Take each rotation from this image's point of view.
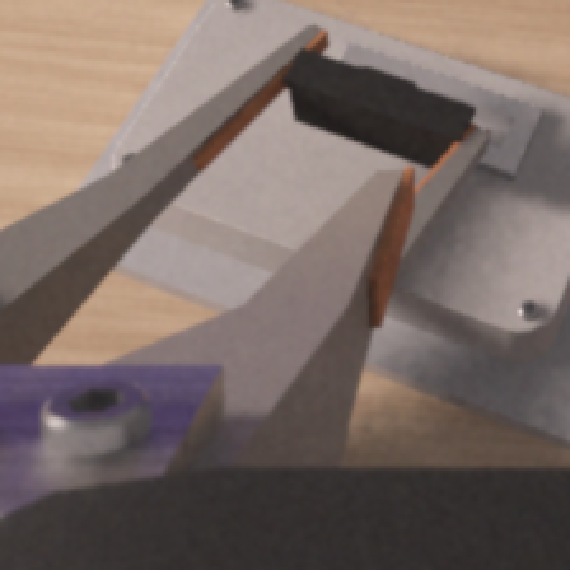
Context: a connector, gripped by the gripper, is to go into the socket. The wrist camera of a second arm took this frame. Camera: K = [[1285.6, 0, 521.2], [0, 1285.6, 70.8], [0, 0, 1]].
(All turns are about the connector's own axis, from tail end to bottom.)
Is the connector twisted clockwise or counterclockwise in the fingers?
counterclockwise

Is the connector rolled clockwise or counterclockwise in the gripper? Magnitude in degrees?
14° counterclockwise
